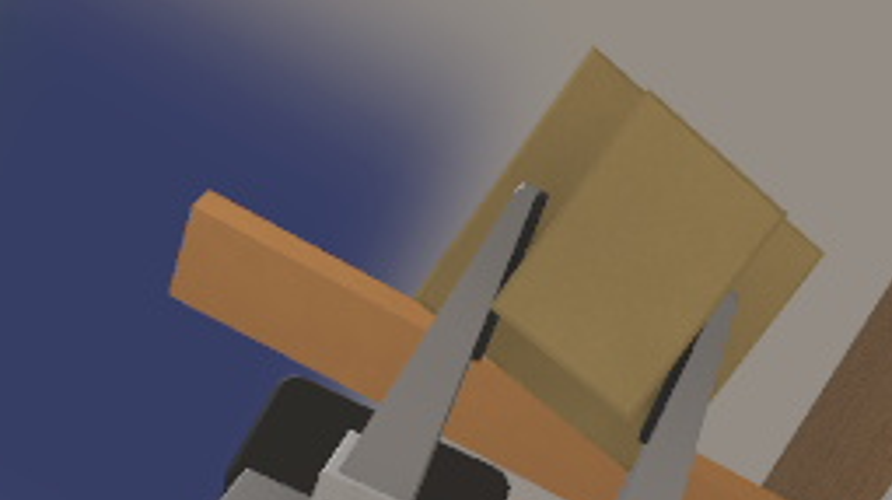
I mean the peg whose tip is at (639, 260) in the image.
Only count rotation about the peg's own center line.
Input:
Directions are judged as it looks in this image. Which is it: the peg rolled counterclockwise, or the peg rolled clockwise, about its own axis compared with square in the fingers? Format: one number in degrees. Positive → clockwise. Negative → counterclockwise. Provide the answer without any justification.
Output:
13

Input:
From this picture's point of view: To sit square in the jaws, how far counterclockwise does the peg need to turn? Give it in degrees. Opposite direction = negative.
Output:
13

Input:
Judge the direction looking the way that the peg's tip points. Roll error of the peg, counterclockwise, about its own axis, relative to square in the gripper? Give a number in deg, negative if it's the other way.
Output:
13

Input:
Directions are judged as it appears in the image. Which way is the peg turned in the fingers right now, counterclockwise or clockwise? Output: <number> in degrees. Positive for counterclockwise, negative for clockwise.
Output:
-13
